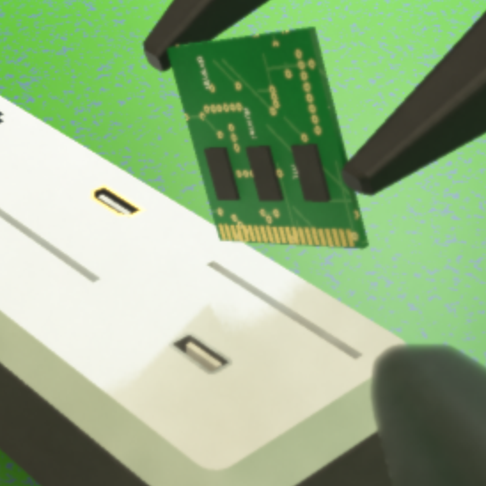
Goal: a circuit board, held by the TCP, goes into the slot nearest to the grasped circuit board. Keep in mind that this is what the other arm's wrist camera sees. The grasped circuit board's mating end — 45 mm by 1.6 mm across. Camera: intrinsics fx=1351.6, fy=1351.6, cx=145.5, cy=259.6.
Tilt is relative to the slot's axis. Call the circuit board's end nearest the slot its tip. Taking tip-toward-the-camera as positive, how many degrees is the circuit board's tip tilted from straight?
19 degrees
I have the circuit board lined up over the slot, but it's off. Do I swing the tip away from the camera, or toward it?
Away from the camera.
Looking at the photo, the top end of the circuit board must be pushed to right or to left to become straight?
right
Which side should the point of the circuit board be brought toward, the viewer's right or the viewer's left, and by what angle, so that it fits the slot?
The viewer's left, 16°
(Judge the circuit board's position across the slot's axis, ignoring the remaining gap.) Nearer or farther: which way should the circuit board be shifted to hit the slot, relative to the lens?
Farther
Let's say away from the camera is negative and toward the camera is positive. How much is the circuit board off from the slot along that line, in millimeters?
+1 mm
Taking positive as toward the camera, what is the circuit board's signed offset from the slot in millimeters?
+1 mm
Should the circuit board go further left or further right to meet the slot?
left
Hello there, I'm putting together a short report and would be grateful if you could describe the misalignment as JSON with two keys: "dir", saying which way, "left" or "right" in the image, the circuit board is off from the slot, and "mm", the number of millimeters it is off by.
{"dir": "right", "mm": 1}
